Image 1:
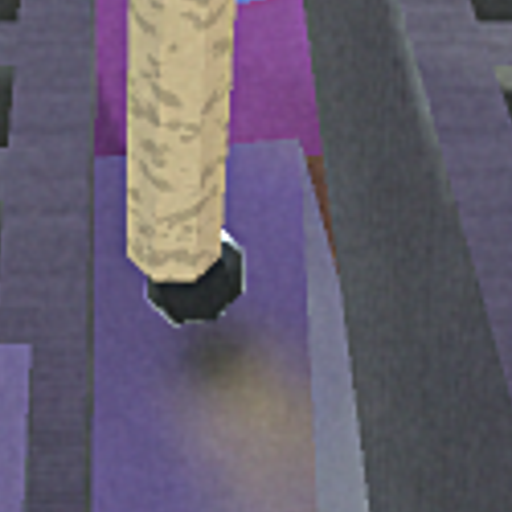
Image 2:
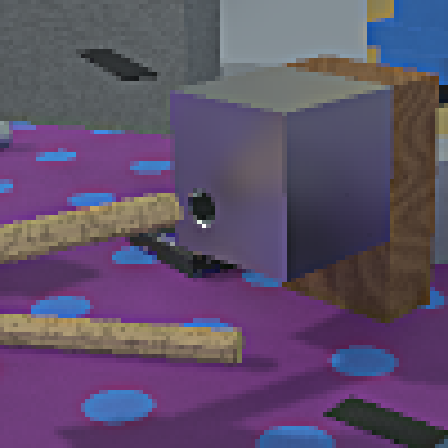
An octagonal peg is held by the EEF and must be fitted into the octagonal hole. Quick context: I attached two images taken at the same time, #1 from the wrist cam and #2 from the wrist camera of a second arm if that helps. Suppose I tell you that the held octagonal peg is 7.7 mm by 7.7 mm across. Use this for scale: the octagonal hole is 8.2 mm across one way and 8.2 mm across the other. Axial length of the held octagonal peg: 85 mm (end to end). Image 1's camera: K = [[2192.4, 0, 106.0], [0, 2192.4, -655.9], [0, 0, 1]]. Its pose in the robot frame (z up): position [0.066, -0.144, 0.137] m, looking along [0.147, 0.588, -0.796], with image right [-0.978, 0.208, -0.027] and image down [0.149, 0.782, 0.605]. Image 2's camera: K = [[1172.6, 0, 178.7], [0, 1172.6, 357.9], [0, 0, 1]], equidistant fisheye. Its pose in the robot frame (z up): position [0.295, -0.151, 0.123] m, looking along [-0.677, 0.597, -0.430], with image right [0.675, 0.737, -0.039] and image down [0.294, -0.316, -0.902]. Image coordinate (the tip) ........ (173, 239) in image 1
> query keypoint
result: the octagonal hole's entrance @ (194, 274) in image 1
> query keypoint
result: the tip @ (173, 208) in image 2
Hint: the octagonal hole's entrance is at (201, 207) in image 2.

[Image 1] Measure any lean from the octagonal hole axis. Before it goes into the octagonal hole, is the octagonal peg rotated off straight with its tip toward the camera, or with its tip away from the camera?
It's rotated with its tip away from the camera.
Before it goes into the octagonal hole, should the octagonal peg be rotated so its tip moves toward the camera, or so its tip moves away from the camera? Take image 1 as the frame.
It should be rotated so its tip moves toward the camera.
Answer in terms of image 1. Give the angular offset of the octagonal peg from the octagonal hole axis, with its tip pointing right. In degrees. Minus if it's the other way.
-11
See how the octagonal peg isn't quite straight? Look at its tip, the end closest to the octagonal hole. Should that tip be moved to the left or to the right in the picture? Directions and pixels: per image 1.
Right
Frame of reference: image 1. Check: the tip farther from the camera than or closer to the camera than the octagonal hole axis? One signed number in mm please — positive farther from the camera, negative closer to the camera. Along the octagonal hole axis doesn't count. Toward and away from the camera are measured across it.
-2
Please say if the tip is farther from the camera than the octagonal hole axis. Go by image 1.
no
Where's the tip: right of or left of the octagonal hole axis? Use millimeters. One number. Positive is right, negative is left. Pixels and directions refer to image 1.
-1
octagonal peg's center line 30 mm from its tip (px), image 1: (180, 23)
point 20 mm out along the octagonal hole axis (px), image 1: (148, 142)
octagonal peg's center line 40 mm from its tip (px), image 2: (16, 241)
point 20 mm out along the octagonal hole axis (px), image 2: (138, 228)
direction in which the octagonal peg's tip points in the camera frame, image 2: [0.86, -0.24, 0.45]
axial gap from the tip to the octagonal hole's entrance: 9 mm
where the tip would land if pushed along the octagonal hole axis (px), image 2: (201, 199)
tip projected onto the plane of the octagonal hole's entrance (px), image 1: (193, 297)
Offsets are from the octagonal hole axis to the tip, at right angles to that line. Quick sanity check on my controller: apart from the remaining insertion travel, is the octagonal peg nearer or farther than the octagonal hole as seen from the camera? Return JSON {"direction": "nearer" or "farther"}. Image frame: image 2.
{"direction": "nearer"}
